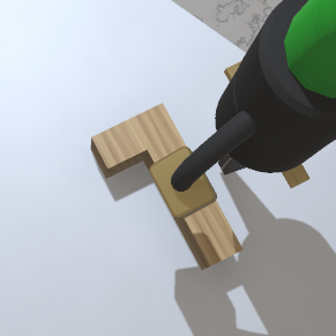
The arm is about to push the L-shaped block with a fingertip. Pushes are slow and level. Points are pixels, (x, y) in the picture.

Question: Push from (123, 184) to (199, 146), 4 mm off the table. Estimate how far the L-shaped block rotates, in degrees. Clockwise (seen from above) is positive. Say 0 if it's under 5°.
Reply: 34
